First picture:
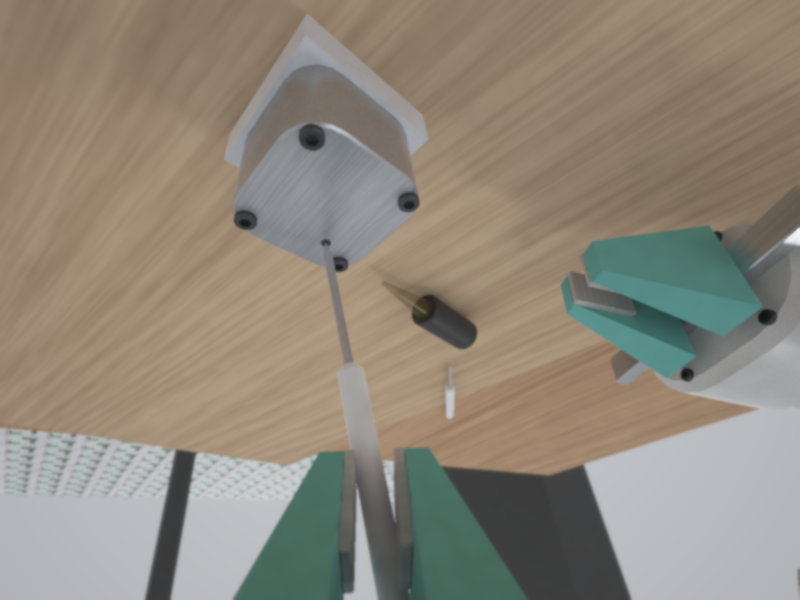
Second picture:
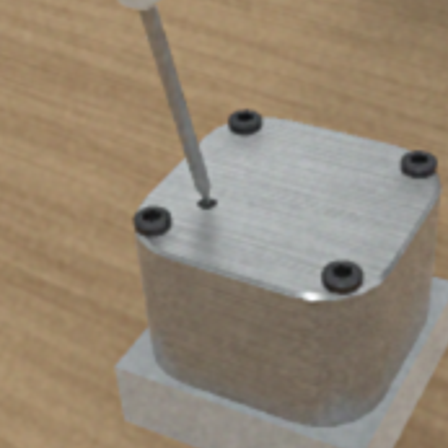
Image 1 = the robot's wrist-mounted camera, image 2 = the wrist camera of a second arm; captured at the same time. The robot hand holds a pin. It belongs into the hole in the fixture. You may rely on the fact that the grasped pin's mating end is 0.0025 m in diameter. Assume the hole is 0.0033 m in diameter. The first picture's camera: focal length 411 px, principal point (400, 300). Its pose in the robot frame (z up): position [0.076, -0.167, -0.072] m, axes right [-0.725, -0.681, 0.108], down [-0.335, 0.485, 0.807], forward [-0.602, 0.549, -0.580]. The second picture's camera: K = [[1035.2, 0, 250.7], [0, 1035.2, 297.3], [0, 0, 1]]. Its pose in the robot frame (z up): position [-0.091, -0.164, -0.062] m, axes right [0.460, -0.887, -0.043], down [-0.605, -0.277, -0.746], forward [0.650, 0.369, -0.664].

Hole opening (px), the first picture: (325, 243)
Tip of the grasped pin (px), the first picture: (325, 243)
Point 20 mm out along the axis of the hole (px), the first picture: (325, 296)
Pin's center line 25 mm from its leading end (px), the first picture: (339, 317)
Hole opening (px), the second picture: (207, 203)
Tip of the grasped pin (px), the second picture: (208, 202)
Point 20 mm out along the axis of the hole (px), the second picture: (197, 94)
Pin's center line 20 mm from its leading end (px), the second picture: (179, 109)
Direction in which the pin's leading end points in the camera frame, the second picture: [0.18, 0.61, 0.77]
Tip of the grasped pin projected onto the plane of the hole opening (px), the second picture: (208, 203)
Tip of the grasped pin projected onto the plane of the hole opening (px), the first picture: (325, 242)
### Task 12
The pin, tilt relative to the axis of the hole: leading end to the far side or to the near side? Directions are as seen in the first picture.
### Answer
Near side
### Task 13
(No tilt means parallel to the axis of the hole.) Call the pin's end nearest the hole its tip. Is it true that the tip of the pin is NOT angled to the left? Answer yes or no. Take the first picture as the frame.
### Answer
no
